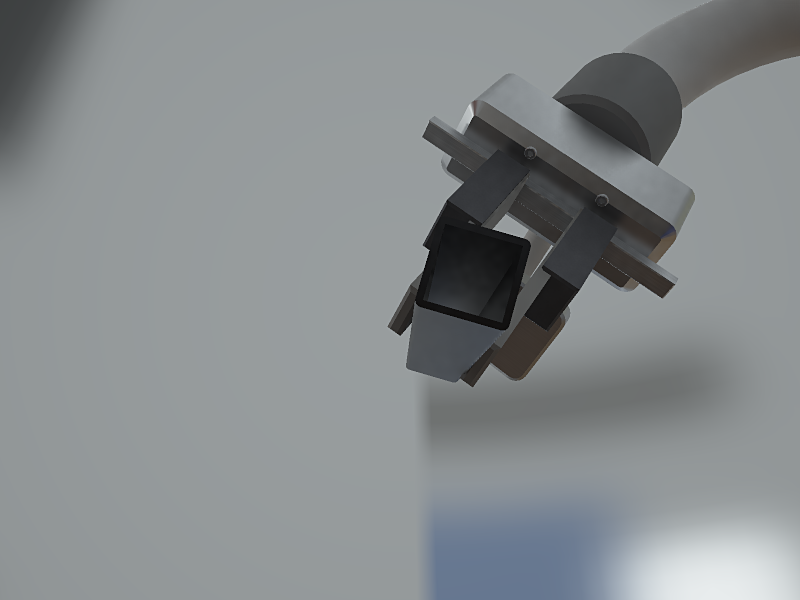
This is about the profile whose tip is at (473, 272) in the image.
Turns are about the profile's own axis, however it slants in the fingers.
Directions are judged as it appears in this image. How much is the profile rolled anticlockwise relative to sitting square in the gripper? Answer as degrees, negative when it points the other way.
19

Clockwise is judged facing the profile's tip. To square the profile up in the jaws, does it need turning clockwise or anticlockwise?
Clockwise

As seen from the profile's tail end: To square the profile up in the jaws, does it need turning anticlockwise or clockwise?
Anticlockwise
